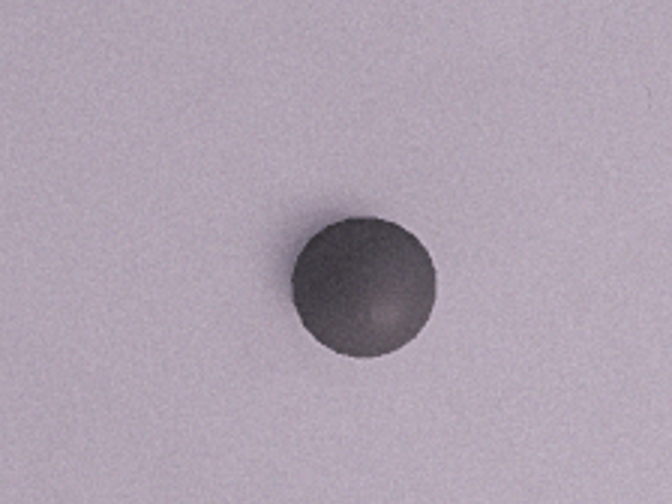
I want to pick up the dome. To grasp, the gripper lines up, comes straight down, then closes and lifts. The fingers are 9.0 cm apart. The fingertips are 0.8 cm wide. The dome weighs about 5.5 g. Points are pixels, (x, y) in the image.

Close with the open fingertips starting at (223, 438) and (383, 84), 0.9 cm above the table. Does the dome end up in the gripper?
No.
